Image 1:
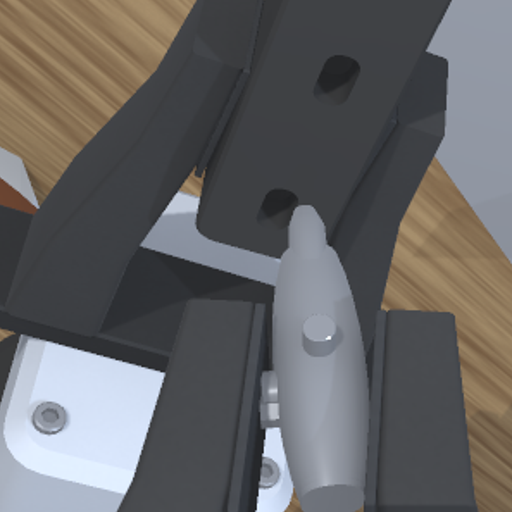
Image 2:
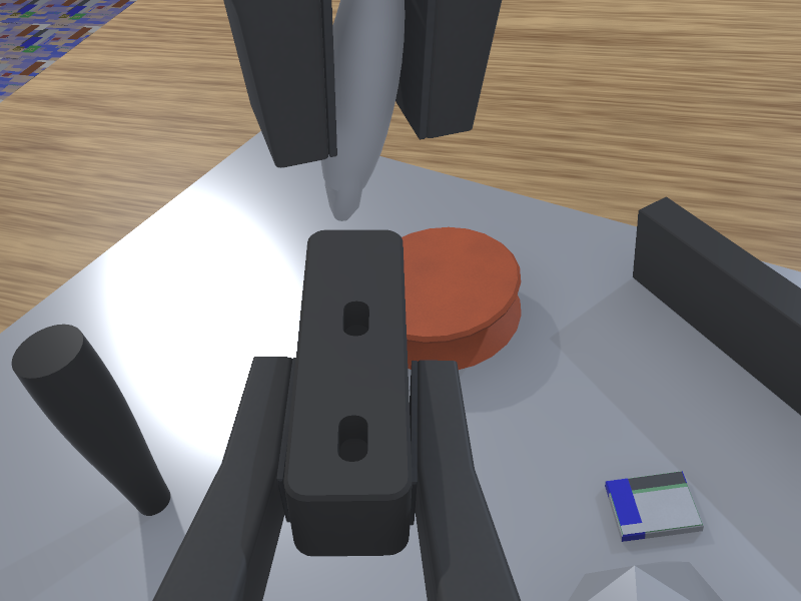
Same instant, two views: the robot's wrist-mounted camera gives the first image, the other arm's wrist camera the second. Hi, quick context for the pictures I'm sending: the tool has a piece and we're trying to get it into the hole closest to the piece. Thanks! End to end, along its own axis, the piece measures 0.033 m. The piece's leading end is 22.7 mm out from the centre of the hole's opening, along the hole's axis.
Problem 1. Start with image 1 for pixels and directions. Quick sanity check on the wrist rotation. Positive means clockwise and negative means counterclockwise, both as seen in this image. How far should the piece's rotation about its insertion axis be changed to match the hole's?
19°
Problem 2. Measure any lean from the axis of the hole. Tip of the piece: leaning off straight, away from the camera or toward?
Toward
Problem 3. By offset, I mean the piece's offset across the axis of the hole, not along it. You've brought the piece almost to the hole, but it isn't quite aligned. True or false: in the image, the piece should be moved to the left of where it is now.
False
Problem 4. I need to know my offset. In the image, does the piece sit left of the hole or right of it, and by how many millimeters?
Left of it, 1.9 mm
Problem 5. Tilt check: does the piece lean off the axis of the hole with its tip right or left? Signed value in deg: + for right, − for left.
-9
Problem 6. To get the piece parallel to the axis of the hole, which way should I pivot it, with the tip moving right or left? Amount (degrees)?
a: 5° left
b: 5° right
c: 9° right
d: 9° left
c
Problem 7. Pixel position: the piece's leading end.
[304, 218]
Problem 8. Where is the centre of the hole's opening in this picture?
[336, 80]
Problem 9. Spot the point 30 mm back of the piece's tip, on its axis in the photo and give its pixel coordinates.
[329, 467]
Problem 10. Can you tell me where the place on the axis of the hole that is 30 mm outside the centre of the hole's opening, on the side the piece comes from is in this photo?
[317, 270]
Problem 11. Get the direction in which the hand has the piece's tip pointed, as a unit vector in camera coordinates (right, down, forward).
[-0.12, -0.77, 0.63]
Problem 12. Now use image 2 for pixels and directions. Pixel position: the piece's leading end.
[339, 211]
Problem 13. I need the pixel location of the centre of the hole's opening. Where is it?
[356, 318]
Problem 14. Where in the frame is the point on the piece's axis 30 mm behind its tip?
[372, 10]
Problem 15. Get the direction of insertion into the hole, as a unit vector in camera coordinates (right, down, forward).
[-0.02, 0.71, 0.70]
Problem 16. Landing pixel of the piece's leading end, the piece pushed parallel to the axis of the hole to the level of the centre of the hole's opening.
[344, 321]
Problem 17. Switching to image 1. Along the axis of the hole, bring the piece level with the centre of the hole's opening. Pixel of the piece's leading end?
[320, 80]
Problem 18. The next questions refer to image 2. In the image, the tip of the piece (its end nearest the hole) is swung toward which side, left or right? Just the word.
left
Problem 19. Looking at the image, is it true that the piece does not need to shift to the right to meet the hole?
No
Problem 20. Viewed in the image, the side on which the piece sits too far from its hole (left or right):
Left
